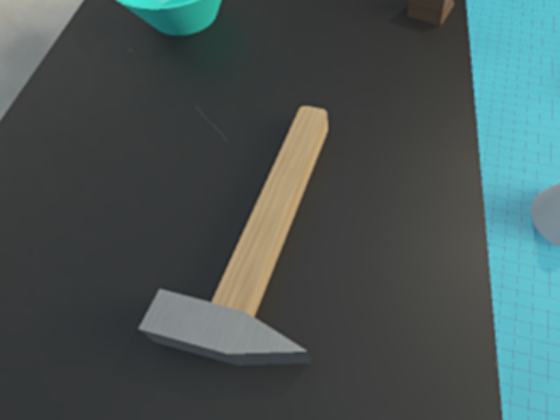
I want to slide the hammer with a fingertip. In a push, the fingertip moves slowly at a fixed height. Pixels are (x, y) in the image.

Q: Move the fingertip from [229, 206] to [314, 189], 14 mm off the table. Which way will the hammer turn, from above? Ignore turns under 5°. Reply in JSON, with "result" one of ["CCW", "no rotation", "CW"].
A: {"result": "CW"}
